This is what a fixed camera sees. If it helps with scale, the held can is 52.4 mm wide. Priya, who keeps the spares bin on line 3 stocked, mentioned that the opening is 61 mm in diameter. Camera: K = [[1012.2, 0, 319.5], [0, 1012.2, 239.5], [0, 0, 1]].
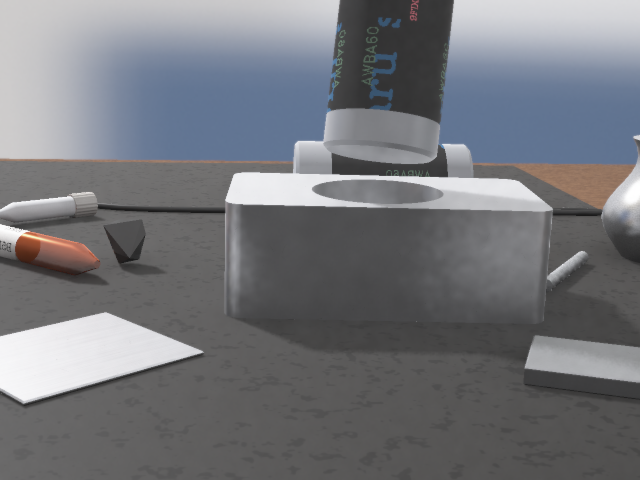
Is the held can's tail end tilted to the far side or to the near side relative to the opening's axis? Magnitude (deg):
Far side, 17 degrees
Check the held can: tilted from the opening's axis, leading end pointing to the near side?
Yes
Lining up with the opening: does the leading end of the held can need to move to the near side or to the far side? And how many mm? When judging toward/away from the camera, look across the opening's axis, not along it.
Unclear from this view: somewhere between 7.0 mm to the near side and 4.0 mm to the far side. I'd look again from closer, or from another side.
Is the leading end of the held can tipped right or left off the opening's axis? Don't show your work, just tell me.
Left
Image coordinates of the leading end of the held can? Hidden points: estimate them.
(379, 154)
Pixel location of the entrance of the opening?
(377, 190)
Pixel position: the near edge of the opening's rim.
(376, 203)
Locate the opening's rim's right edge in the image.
(443, 193)
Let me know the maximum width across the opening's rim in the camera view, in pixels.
131 px
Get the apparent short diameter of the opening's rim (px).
24 px
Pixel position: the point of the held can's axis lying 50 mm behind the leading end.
(391, 48)
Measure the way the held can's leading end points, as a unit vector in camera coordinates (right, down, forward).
[-0.11, 0.99, -0.05]
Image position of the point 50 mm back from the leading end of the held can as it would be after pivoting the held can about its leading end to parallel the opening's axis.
(384, 44)
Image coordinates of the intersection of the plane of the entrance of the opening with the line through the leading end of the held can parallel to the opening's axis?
(377, 190)
